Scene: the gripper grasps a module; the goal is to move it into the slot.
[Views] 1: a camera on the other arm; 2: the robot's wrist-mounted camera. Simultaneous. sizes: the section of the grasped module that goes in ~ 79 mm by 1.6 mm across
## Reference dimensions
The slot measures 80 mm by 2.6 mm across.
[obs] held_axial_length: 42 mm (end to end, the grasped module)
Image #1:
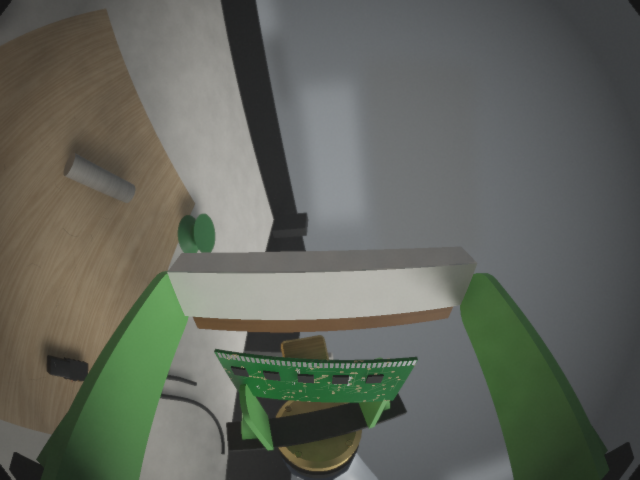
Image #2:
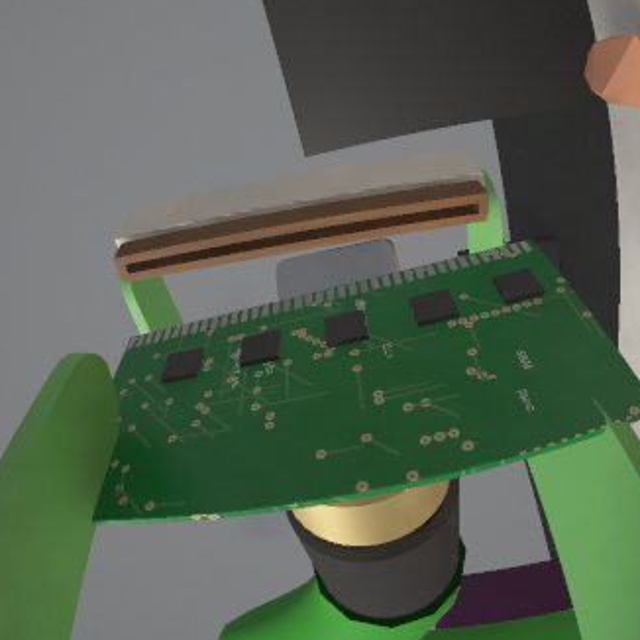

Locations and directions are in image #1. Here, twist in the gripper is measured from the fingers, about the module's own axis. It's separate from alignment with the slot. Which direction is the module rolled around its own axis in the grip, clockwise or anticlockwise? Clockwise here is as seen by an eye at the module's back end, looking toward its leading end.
anticlockwise

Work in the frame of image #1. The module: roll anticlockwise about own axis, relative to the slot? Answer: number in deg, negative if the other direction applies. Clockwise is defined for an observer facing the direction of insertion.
5.7

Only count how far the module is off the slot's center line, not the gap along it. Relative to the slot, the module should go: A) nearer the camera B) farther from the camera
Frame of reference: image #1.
B

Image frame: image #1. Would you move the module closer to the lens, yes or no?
No

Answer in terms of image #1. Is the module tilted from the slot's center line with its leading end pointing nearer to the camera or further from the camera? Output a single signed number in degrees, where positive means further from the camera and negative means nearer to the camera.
-2.9
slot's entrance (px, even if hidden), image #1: (326, 323)
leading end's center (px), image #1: (314, 360)
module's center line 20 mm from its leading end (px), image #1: (314, 383)
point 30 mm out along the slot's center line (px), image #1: (324, 371)
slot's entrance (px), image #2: (297, 237)
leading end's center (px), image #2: (322, 293)
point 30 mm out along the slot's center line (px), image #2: (299, 329)
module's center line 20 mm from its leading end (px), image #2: (328, 368)
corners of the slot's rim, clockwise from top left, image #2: (127, 264), (475, 203), (475, 214), (131, 273)
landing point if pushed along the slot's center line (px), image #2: (317, 240)
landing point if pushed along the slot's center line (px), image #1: (313, 327)

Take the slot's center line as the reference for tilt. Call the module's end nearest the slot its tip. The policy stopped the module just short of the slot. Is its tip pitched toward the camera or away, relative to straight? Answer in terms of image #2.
Its tip is pitched away from the camera.

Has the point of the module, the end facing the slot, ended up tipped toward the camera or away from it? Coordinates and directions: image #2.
Away from it

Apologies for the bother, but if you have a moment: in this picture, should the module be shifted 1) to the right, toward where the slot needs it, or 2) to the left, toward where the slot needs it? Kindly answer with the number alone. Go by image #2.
2
